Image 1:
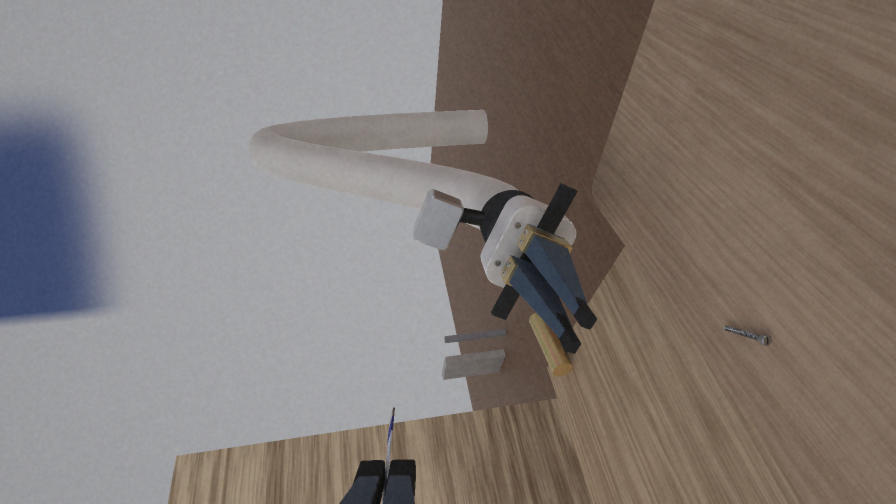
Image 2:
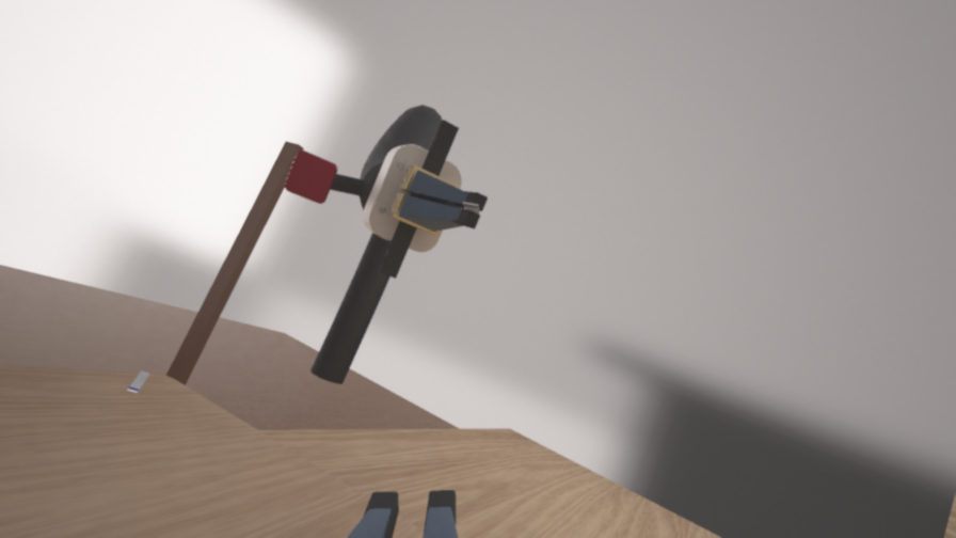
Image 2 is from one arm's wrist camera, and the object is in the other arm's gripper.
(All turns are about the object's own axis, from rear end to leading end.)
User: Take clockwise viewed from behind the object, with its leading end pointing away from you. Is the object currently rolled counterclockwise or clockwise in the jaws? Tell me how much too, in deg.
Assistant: clockwise, 13°

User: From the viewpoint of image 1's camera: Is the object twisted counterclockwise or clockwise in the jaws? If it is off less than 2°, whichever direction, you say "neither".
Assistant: clockwise
